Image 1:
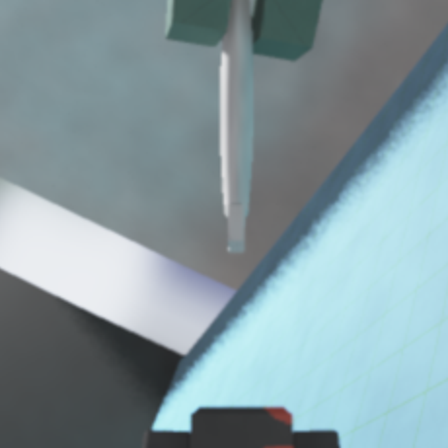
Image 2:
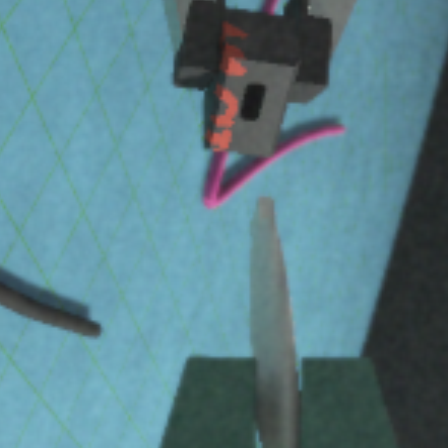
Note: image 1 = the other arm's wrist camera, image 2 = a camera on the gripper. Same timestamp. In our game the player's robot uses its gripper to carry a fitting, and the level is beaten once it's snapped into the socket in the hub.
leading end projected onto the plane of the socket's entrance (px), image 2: (253, 115)
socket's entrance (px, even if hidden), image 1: (241, 410)
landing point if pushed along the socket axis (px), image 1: (236, 411)
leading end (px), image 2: (261, 211)
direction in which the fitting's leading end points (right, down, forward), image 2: [-0.07, -0.68, 0.73]
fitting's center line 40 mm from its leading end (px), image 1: (237, 32)
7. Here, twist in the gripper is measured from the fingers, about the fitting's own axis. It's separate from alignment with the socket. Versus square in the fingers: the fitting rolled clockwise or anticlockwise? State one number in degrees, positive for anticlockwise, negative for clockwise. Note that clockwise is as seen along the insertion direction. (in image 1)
-13
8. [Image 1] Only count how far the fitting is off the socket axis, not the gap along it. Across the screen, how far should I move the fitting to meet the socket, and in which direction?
1 mm to the right
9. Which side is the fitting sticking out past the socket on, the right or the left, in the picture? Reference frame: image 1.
left
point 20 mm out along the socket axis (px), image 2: (258, 172)
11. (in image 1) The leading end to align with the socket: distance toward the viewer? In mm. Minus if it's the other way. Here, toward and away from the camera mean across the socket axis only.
3
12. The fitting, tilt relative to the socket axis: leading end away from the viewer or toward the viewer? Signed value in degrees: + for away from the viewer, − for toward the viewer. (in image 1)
0
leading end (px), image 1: (236, 246)
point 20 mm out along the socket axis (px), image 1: (241, 280)
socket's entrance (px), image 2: (252, 102)
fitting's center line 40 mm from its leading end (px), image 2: (278, 413)
